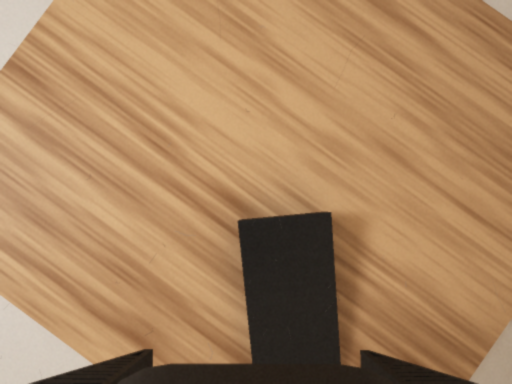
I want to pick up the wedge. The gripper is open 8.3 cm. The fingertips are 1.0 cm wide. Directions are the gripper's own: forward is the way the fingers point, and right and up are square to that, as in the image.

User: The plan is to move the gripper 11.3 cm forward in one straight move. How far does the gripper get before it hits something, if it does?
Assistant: About 8.2 cm

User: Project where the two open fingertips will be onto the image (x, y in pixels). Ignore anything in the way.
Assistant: [197, 295] and [316, 296]

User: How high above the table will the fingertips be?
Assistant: -1.9 cm

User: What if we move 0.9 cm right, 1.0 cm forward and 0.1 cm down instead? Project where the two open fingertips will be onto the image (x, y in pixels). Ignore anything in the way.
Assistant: [179, 354] and [374, 355]

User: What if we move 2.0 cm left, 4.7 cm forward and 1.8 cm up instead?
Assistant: [139, 291] and [297, 291]
